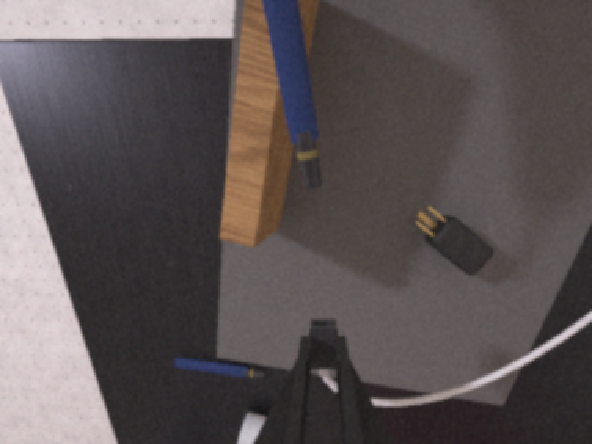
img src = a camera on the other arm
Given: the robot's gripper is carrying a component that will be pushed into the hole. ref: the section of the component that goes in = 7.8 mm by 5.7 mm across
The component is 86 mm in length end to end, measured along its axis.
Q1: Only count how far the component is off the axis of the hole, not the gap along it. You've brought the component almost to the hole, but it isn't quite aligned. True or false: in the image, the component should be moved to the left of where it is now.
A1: False

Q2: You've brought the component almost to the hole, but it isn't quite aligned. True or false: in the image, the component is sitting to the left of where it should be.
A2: True

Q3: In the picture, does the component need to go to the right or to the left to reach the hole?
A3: It needs to go to the right.

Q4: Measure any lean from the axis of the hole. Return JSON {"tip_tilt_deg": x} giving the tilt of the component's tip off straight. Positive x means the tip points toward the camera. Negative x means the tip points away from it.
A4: {"tip_tilt_deg": -14}

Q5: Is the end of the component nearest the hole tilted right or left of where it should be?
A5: right

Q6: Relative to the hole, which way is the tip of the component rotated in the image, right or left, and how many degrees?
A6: Right, 10 degrees
